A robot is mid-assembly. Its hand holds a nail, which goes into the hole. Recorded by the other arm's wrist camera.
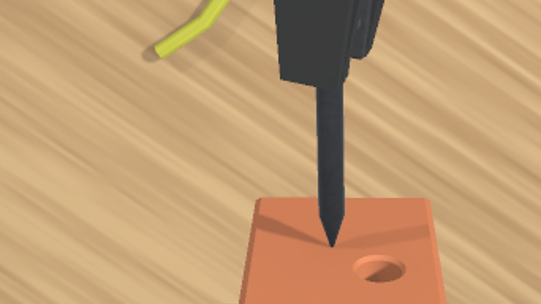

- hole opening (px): (379, 268)
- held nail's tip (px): (332, 246)
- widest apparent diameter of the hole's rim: 45 px
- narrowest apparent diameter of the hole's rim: 23 px
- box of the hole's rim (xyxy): [356, 256, 401, 280]
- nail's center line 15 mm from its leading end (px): (330, 150)
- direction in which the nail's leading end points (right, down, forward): [0.01, 0.92, 0.40]
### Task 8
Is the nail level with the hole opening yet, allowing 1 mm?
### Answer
yes
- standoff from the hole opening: 0.0001 m
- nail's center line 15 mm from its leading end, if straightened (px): (332, 144)
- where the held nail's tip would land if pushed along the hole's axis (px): (332, 247)
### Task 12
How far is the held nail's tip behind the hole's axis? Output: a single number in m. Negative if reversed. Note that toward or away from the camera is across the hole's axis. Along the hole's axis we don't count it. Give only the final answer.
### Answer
0.0054
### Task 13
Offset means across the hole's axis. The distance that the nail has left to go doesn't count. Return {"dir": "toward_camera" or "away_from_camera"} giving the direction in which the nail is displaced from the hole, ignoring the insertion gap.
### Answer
{"dir": "away_from_camera"}
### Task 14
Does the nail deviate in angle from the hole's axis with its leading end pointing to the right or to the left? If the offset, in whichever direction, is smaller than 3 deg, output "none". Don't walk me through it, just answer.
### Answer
none
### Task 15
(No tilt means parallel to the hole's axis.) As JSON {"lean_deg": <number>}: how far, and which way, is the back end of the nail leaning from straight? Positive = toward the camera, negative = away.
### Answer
{"lean_deg": 6.0}
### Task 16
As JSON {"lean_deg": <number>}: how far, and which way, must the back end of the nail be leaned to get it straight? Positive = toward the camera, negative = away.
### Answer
{"lean_deg": -6.0}
